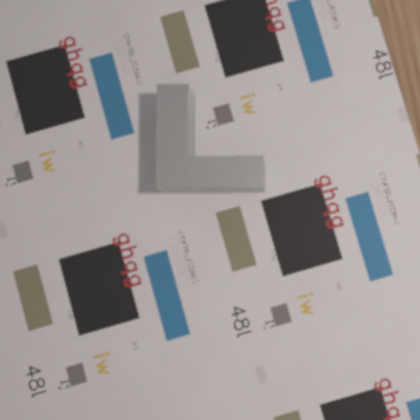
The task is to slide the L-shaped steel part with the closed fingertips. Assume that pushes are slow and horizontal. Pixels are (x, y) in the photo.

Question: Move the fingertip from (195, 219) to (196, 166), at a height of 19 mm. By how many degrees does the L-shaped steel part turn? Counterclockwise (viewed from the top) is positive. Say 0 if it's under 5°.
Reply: 0

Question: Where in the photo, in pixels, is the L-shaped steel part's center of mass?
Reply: (197, 154)
